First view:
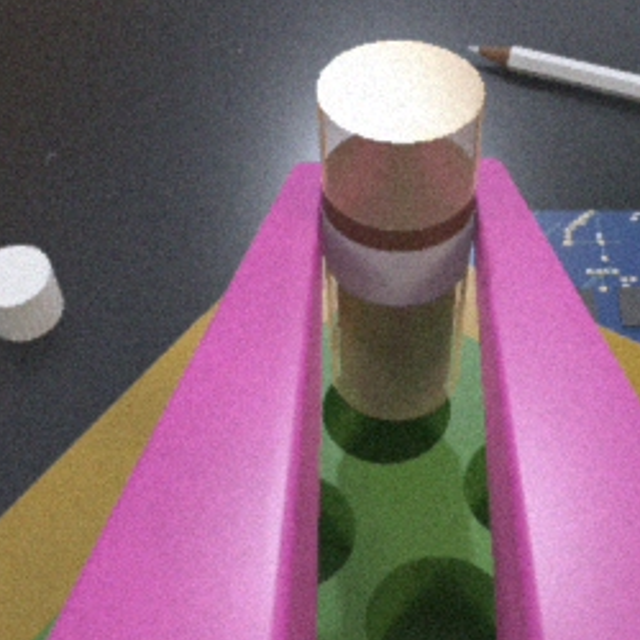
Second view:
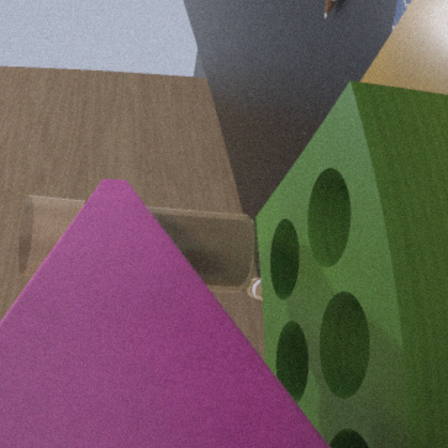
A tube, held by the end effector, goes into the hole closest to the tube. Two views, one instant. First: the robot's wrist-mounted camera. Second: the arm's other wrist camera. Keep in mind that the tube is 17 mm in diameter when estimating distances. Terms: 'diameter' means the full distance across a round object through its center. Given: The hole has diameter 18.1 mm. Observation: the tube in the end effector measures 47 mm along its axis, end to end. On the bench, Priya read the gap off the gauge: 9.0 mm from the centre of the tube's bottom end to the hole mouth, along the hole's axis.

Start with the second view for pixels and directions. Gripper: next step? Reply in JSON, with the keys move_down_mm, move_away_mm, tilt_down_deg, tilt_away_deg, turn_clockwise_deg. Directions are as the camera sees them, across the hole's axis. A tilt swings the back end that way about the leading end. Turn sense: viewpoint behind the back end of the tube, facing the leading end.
{"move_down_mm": 1.1, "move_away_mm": 0.8, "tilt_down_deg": 2, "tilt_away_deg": 0, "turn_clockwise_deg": 0}
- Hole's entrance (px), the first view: (386, 409)
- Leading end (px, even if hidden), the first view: (394, 372)
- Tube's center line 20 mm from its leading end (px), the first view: (396, 271)
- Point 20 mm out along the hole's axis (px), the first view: (382, 321)
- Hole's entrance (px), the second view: (283, 259)
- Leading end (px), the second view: (246, 253)
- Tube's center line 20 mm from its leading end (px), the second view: (155, 247)
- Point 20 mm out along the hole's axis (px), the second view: (196, 257)
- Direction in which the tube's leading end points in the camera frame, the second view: [1.00, 0.09, 0.02]
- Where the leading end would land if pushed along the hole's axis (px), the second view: (285, 254)
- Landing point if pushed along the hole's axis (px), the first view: (395, 408)

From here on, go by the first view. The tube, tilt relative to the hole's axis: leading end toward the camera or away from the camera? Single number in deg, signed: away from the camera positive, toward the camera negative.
-1
